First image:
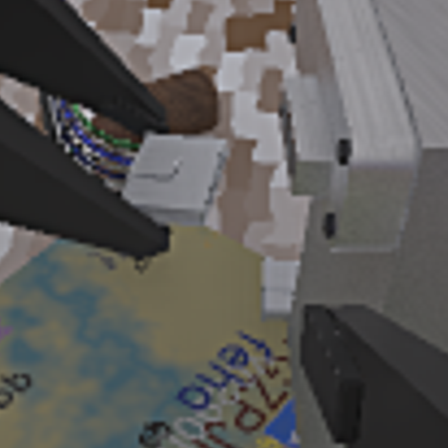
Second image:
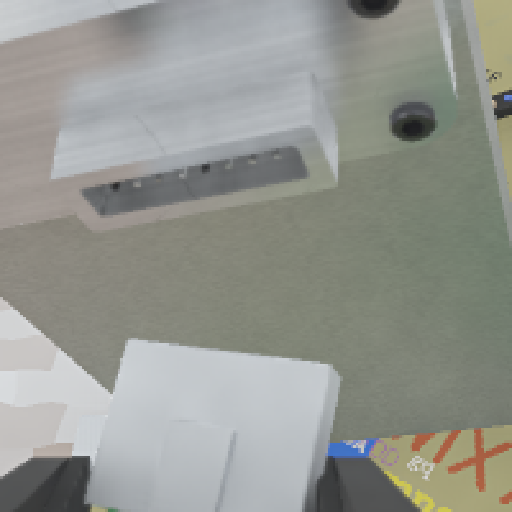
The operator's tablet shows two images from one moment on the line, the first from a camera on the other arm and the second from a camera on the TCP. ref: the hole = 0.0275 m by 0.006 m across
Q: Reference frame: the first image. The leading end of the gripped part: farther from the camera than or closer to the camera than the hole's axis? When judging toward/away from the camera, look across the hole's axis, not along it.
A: farther

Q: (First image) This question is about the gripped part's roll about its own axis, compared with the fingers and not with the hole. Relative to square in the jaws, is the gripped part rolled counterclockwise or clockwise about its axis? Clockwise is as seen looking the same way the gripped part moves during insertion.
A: counterclockwise

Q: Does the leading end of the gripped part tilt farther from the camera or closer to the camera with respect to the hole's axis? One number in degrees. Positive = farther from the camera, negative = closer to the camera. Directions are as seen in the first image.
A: -16

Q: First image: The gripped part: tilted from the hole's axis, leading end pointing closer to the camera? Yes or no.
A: yes

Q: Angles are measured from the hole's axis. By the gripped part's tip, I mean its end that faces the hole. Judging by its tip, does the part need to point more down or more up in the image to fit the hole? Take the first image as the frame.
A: up

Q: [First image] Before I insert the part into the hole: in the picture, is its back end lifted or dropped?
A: Lifted

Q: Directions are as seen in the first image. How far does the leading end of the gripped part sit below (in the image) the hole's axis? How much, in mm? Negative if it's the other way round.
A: 12

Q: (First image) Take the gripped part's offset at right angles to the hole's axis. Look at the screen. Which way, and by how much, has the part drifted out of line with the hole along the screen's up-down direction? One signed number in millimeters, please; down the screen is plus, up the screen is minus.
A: +12 mm
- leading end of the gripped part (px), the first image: (216, 181)
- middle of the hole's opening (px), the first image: (287, 133)
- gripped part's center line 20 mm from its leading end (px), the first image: (136, 175)
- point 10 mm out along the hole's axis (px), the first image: (244, 131)
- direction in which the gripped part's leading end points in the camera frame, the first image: [0.94, 0.06, -0.32]
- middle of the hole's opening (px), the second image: (192, 183)
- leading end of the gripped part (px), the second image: (232, 356)
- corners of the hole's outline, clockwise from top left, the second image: (77, 189), (295, 145), (311, 177), (101, 217)
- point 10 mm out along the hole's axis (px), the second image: (186, 253)
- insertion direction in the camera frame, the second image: [0.03, -0.85, 0.53]
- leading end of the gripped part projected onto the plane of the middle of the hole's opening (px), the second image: (237, 251)
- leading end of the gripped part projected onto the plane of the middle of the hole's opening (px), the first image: (280, 183)

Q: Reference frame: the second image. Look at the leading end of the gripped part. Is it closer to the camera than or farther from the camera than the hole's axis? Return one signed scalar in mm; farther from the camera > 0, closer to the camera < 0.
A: 14

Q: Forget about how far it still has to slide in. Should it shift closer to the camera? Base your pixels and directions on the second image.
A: Yes
